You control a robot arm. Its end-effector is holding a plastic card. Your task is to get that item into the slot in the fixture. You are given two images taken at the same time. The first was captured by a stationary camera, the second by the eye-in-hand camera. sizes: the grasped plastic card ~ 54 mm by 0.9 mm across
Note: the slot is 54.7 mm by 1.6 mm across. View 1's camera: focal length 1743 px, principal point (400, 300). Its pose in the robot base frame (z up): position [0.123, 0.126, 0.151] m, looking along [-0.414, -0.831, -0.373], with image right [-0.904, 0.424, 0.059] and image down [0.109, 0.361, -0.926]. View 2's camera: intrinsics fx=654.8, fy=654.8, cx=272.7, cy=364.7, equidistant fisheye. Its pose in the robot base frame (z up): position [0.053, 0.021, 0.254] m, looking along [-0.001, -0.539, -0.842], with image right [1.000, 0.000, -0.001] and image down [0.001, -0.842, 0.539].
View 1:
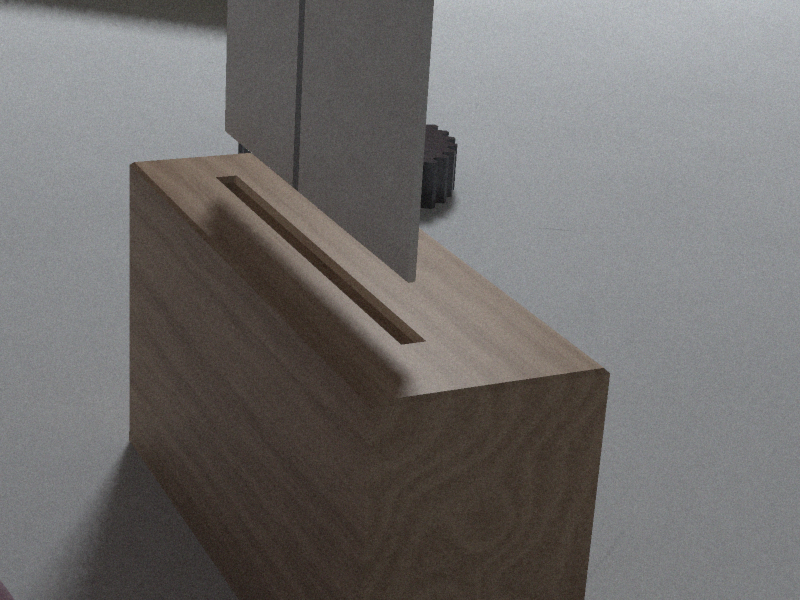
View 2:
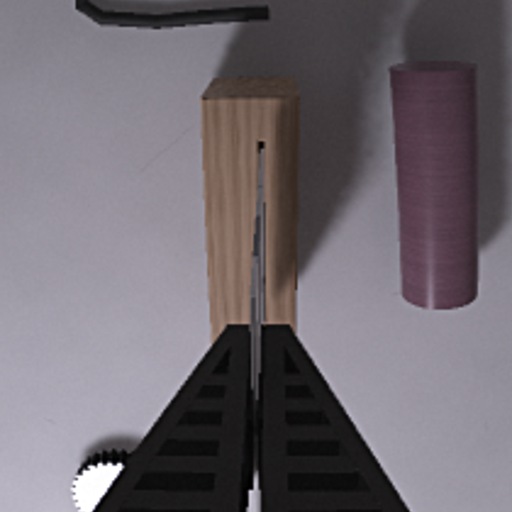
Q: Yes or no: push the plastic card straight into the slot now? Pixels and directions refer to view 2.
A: Yes. It's lined up and straight, so guide it straight in.
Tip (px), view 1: (309, 199)
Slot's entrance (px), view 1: (309, 250)
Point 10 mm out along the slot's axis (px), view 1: (312, 167)
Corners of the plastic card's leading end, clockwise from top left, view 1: (228, 135), (235, 134), (409, 278), (401, 278)
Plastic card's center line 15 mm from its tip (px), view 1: (314, 70)
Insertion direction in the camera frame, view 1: [-0.06, 0.93, 0.37]
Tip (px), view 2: (262, 244)
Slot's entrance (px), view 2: (262, 235)
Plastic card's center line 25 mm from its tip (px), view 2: (261, 283)
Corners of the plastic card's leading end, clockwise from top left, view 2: (260, 153), (264, 153), (265, 325), (262, 325)
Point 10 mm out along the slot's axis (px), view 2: (261, 249)
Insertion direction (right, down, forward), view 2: [0.00, -0.54, 0.84]
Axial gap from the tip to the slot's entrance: 6.2 mm
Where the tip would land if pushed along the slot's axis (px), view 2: (263, 236)
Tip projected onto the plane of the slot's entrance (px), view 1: (307, 250)
